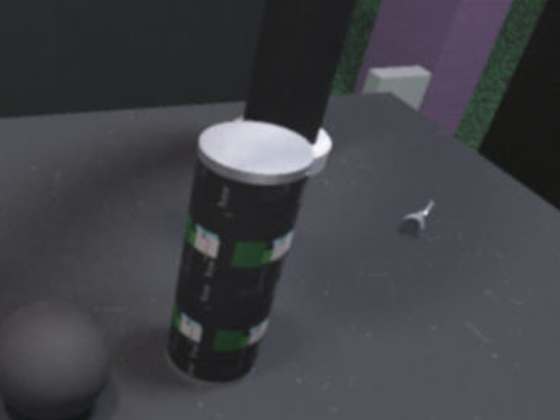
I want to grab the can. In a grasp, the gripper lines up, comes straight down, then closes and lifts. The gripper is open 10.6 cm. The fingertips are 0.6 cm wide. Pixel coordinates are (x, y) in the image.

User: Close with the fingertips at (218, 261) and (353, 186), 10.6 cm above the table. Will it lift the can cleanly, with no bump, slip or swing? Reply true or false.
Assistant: false
